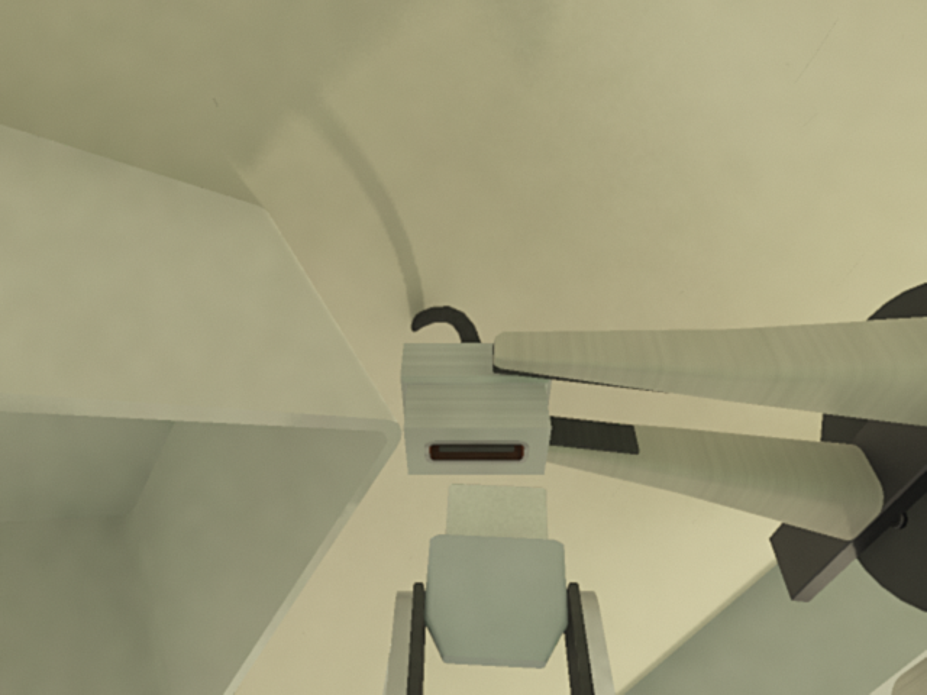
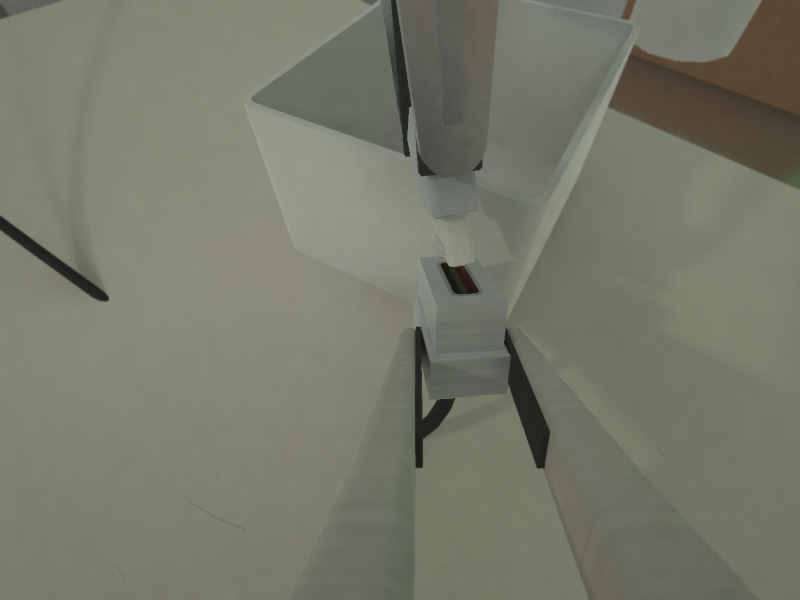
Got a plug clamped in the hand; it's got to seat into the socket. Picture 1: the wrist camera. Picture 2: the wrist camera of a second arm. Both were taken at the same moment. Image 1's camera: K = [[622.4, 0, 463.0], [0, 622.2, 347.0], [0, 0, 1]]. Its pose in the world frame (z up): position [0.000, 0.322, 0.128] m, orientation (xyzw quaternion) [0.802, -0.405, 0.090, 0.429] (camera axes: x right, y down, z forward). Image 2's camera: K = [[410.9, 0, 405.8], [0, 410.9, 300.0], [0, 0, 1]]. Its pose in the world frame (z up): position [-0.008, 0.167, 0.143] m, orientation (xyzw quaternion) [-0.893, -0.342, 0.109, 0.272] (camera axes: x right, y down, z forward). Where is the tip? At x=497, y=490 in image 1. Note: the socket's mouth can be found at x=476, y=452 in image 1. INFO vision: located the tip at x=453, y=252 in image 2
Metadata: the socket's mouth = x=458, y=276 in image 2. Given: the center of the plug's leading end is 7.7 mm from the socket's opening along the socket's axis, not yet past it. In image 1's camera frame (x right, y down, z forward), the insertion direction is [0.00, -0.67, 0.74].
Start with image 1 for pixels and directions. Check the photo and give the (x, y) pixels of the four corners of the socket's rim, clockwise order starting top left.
x=428, y=443, x=525, y=443, x=523, y=461, x=429, y=461

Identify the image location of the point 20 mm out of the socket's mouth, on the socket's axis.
x=478, y=541

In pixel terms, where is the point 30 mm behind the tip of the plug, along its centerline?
x=494, y=659

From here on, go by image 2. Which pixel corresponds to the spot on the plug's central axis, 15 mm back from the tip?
x=442, y=183

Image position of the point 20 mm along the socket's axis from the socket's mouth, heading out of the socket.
x=462, y=191

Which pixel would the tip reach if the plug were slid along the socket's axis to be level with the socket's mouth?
x=452, y=284

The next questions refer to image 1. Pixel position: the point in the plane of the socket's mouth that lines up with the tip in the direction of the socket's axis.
x=495, y=459

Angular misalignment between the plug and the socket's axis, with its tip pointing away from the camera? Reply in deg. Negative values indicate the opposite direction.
-10

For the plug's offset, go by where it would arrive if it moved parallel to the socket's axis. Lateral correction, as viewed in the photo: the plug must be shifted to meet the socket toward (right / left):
Left

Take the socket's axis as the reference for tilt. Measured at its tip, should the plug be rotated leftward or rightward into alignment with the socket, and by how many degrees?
Leftward, 3°

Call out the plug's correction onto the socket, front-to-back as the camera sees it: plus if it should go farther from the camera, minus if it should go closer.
-2.3 mm

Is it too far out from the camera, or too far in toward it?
Too far out from the camera, 2.3 mm.
